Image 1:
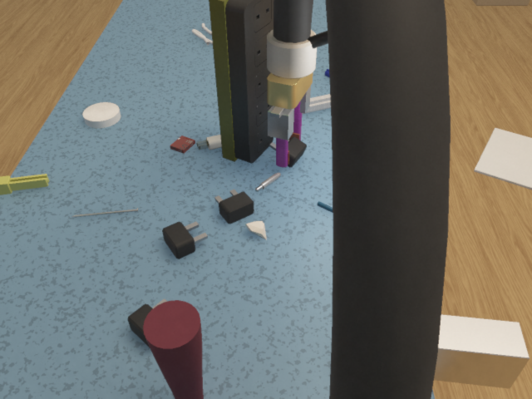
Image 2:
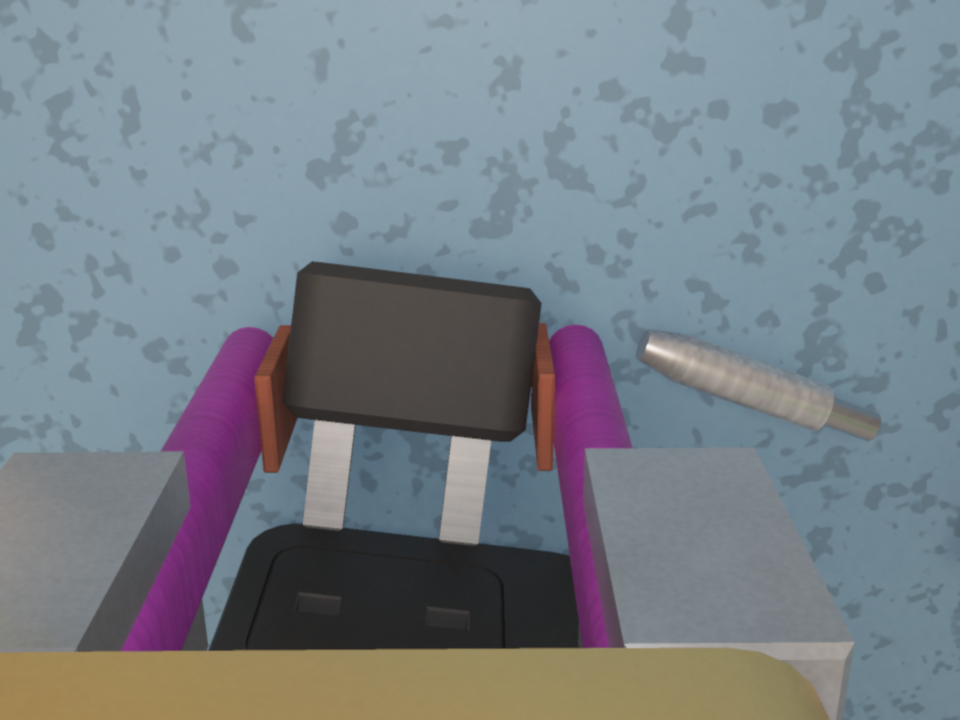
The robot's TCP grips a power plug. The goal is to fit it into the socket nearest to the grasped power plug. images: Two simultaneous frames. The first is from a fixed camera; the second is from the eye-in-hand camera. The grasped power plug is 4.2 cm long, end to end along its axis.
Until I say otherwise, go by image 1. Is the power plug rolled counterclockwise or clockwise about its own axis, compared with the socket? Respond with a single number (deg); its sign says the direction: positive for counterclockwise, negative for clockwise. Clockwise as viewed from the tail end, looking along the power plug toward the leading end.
0

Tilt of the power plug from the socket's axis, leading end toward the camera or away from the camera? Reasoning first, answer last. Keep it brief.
If it were straight, the power plug would be seen about 66° from end-on
It's seen about 80° from end-on
Its tail end leans 80 - 66 = 14° away from the camera, so its leading end points toward the camera
=> Toward

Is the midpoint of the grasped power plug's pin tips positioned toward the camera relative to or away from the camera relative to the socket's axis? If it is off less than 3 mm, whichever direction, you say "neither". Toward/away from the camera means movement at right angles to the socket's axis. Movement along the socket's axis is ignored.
neither
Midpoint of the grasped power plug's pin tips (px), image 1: (274, 140)
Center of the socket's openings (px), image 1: (264, 137)
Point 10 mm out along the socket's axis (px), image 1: (271, 139)
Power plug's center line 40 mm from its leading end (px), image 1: (298, 155)
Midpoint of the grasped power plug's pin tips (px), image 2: (390, 534)
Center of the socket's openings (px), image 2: (382, 610)
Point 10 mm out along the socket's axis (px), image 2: (388, 561)
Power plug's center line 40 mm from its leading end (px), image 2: (420, 289)
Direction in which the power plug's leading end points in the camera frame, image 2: [-0.12, 0.99, 0.05]
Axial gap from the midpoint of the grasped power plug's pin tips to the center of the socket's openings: 15.3 mm
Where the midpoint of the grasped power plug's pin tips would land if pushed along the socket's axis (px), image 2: (382, 611)
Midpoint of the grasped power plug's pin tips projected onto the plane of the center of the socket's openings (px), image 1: (264, 136)
